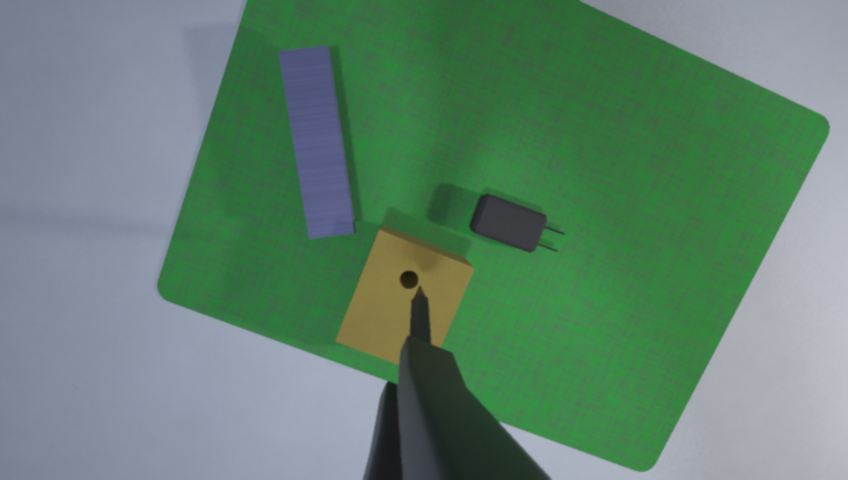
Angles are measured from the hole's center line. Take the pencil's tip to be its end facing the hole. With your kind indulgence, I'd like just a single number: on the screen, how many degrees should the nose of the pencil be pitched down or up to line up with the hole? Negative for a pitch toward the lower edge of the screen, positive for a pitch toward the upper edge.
-8°
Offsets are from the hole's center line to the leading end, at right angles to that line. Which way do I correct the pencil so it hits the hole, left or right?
left
